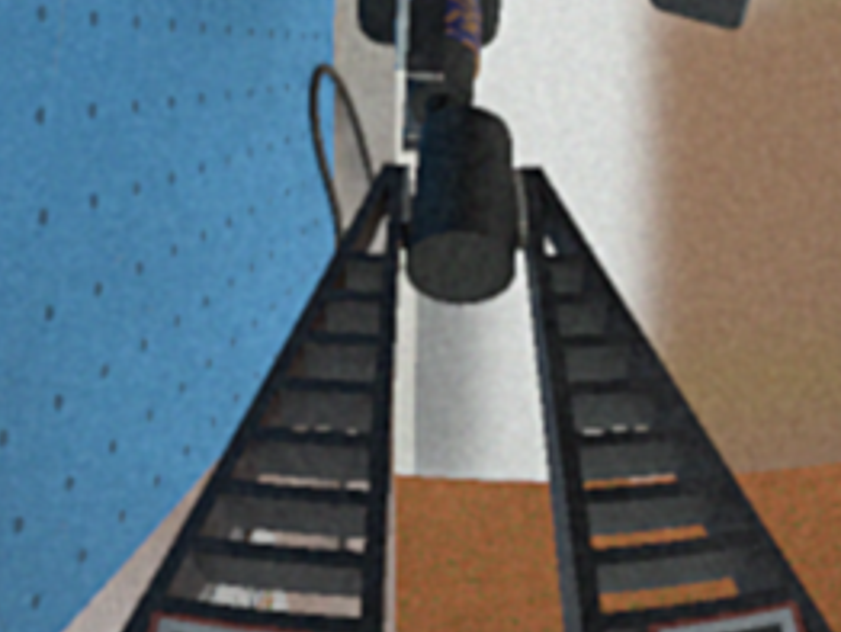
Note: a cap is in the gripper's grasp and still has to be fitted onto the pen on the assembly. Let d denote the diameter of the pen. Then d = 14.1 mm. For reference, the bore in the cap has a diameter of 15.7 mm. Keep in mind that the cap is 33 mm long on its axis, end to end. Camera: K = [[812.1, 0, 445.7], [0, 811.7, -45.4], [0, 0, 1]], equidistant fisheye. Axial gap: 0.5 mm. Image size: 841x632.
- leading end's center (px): (465, 140)
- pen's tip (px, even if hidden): (440, 137)
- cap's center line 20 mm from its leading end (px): (462, 215)
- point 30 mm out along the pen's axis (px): (437, 252)
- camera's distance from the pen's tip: 15.4 cm
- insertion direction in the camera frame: [0.01, -0.42, 0.91]
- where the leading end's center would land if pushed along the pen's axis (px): (465, 139)
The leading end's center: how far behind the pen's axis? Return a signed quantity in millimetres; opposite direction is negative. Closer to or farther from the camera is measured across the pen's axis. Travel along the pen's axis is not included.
0.2
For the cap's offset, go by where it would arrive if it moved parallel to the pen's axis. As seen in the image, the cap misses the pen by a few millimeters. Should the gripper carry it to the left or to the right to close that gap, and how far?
To the left, 4.6 mm
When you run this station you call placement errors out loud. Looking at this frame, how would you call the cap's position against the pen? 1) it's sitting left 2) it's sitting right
2
